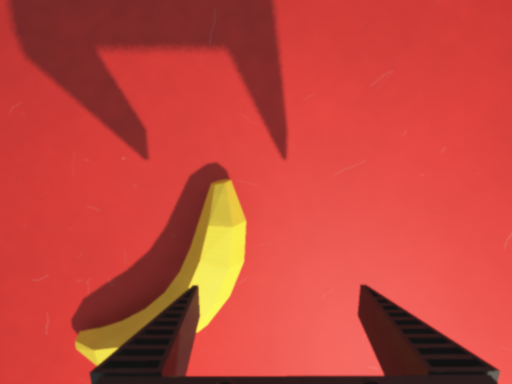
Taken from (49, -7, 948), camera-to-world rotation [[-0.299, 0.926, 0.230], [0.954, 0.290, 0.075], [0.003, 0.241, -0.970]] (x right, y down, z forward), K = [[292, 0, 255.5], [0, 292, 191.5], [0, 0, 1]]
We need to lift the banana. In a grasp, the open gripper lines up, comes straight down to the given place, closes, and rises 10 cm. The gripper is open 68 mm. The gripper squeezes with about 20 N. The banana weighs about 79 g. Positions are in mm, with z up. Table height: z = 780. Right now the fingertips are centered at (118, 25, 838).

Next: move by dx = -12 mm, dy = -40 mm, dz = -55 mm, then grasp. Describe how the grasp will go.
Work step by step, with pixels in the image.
Open fingertips: (156, 209) and (272, 208)
Their height above the table: 4 mm
Way in: clear.
The fingers overlap it by 20 mm from their tips.
Width at the pads: 26 mm
Once gripped, the pads press on it about 10° from head-on.
Weight: about 79 g
Center of mass: (176, 299), 59 mm horizontally from the middle of where it's gripped
The pads can hold that.
Answer: It's held firmly, and lifts cleanly.
